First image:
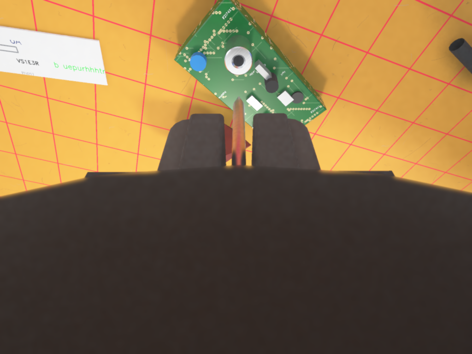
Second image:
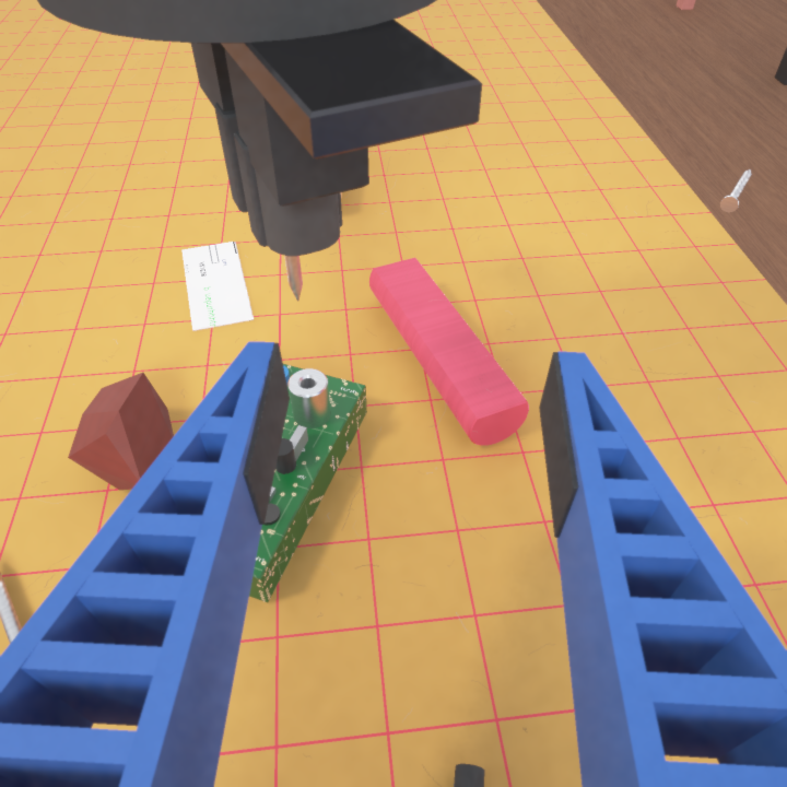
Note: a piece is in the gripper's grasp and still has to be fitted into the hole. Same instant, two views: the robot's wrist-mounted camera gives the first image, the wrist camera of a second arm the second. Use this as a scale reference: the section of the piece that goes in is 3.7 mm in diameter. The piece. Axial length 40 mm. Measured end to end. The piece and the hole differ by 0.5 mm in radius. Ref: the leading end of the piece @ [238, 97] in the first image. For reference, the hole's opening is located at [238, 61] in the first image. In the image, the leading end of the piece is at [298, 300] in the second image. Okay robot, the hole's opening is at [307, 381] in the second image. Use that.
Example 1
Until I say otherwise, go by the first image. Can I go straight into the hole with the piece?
Yes. It's lined up and straight, so guide it straight in.
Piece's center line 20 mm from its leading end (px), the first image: [238, 131]
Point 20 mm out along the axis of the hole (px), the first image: [238, 83]
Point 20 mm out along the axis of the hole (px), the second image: [300, 331]
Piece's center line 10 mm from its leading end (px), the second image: [293, 269]
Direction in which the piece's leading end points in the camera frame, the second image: [0.00, 0.69, 0.73]
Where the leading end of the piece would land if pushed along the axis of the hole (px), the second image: [308, 381]
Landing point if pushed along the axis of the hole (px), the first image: [238, 60]
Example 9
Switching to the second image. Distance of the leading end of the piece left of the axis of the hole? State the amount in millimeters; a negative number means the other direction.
-0.4
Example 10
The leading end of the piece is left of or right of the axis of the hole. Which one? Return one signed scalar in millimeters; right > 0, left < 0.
0.4
